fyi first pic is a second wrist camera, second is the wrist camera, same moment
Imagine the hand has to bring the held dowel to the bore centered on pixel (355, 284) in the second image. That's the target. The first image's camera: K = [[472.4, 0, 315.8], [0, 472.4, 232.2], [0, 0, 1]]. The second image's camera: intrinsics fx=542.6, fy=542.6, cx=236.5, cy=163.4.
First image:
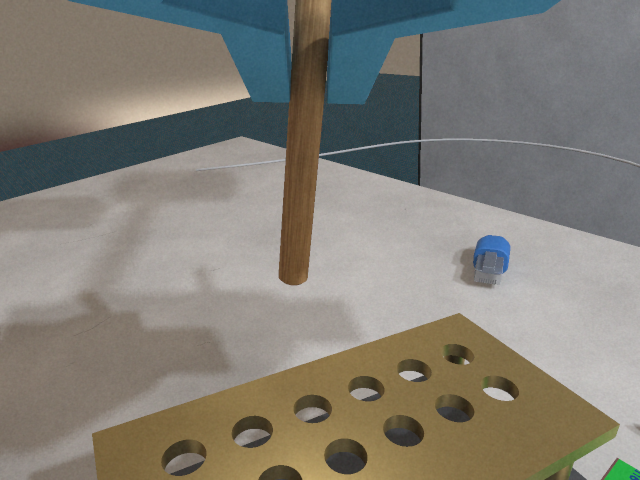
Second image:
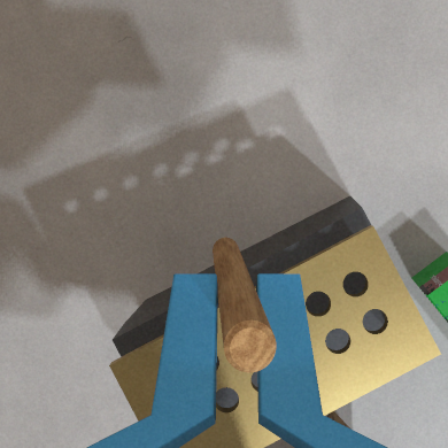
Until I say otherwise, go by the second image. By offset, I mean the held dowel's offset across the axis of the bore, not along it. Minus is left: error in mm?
-36.0 mm

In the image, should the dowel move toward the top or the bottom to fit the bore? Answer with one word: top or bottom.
bottom

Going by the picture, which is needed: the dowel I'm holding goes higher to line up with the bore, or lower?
lower

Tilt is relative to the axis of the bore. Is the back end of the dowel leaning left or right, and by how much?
Right, 4°

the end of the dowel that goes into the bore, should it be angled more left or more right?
right
